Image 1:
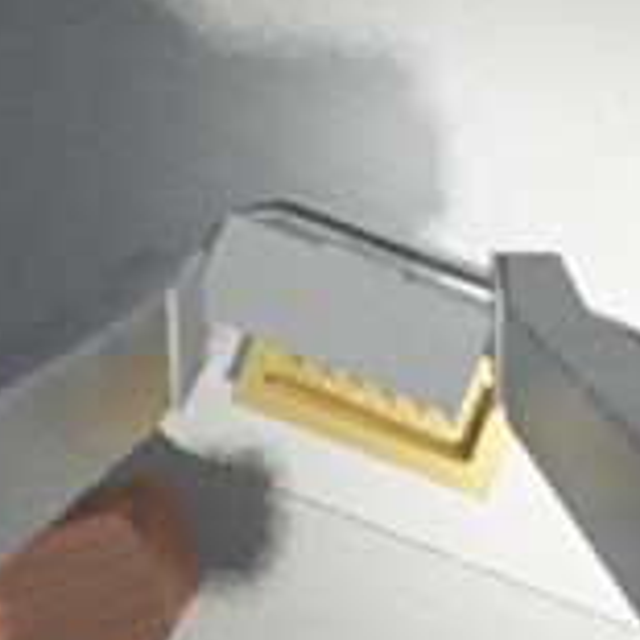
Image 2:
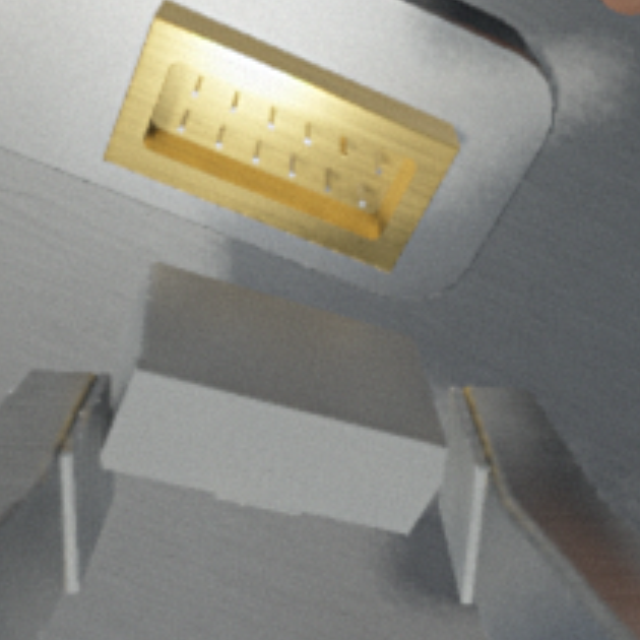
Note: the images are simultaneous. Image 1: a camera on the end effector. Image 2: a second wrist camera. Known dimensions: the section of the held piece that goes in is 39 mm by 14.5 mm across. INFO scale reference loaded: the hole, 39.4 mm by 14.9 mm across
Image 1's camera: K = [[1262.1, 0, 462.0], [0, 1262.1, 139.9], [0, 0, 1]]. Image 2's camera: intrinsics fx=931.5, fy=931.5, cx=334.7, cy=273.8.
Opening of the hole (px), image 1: (381, 387)
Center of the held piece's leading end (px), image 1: (371, 302)
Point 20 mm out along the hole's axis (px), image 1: (373, 411)
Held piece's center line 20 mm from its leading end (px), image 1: (346, 312)
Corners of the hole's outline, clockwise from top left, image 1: (292, 307), (500, 389), (469, 468), (261, 386)
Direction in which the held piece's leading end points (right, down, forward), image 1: [0.11, 0.05, 0.99]
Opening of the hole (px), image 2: (281, 154)
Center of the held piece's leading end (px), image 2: (271, 340)
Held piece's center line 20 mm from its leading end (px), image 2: (281, 440)
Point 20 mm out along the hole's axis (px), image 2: (275, 214)
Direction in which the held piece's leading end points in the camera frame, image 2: [-0.12, -0.54, 0.83]
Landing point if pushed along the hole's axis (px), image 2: (278, 259)
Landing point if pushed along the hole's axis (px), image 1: (381, 285)

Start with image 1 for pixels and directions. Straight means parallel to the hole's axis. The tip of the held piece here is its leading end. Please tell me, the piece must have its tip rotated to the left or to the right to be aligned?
To the left.

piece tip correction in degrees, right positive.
-6

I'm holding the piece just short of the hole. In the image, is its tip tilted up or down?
Down

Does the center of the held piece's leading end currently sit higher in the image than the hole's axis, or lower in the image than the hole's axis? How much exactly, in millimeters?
Higher, 17.9 mm

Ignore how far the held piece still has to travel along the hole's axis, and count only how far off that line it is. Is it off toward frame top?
Yes

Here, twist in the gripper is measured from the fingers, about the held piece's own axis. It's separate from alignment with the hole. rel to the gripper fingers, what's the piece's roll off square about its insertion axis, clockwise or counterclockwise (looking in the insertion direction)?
clockwise

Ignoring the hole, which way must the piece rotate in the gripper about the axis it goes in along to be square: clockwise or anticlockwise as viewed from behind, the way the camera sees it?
anticlockwise

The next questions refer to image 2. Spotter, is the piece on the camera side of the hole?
No
